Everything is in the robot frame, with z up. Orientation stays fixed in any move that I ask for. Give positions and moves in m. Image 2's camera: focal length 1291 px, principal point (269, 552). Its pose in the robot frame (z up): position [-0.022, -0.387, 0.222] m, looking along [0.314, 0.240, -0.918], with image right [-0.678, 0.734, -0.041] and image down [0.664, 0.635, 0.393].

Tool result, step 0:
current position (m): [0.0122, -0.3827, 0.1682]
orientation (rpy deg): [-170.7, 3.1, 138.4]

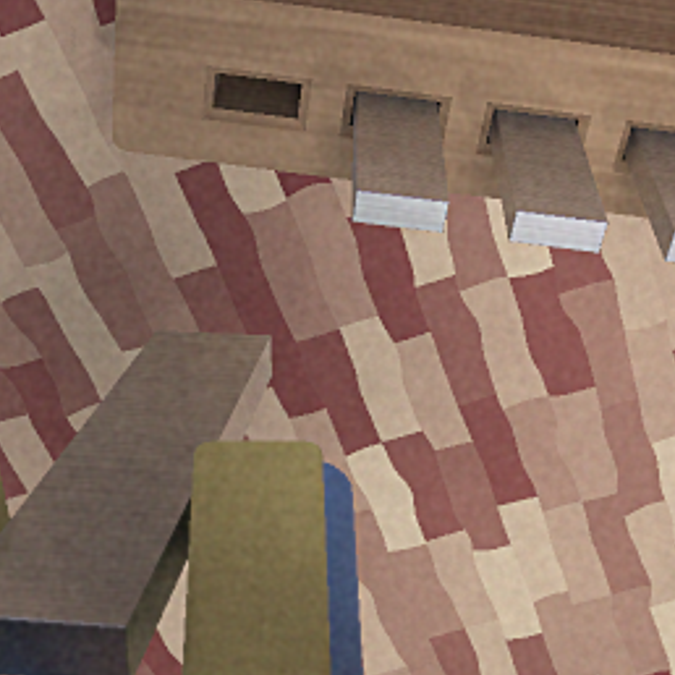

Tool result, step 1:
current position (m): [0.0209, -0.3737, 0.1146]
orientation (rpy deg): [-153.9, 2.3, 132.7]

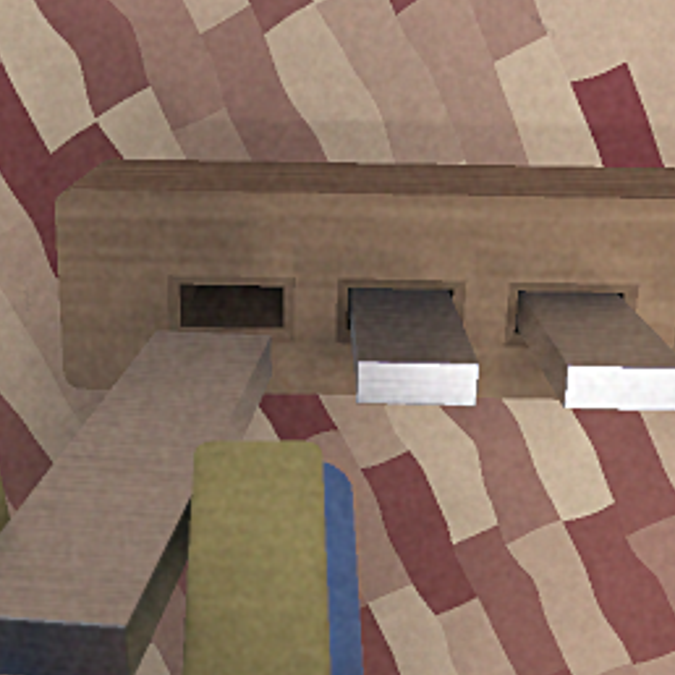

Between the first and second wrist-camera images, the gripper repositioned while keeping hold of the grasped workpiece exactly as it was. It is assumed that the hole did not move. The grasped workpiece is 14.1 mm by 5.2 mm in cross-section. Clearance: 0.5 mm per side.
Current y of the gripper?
-0.3737

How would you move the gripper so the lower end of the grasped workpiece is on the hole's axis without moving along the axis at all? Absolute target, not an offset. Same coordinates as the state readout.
[0.0222, -0.3726, 0.1146]

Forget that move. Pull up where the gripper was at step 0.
[0.0122, -0.3827, 0.1682]
